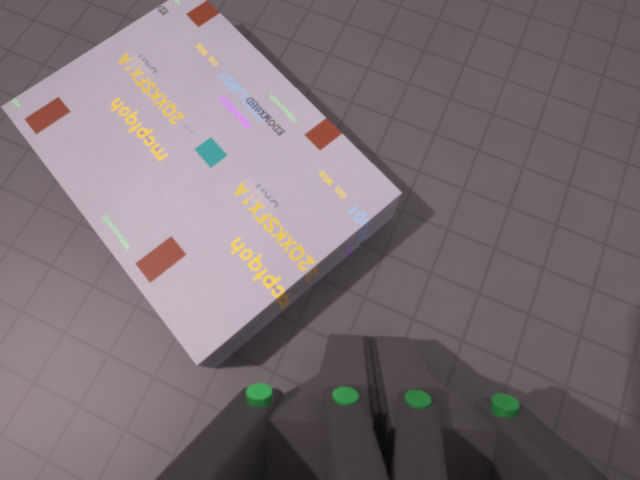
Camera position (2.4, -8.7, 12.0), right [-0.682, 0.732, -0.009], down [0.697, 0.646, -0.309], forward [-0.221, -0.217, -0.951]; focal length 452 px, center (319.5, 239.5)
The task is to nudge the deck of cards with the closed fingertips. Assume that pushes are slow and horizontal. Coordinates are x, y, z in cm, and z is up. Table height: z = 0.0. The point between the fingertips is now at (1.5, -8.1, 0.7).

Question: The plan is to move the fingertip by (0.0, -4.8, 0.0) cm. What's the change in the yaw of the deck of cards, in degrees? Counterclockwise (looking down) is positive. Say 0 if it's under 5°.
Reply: -13
